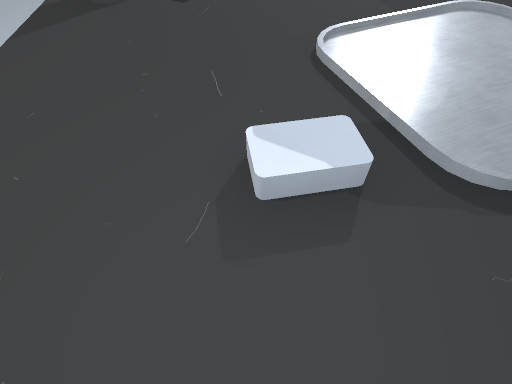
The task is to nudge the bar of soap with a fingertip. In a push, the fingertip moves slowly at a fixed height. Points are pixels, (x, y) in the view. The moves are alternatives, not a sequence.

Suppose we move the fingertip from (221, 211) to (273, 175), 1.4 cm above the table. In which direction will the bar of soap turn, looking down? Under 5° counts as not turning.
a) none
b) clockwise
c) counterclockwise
a

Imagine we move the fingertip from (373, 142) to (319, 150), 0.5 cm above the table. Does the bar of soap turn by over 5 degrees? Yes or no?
Yes

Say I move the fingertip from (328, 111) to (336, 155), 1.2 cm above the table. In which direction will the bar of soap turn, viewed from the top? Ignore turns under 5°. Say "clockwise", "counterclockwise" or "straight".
clockwise

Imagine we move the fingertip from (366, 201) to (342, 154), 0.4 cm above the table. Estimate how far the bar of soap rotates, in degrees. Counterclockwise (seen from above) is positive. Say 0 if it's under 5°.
35

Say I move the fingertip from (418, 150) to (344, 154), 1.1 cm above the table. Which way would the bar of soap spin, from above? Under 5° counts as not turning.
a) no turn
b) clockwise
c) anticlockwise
a

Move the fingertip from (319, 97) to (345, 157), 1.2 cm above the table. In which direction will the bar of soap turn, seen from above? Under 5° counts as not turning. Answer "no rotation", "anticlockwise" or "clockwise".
clockwise

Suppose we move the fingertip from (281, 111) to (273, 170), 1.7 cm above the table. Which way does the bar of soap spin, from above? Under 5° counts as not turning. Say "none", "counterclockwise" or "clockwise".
counterclockwise

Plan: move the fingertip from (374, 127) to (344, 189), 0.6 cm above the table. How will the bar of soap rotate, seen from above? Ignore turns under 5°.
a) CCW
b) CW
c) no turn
b

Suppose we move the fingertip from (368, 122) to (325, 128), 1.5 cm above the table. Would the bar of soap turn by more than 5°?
Yes

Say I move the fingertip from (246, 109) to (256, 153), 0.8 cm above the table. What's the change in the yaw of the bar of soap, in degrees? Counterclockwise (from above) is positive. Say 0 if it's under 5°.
18

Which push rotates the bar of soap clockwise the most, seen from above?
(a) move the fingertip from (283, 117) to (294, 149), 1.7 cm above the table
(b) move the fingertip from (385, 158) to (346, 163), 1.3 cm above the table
(b)
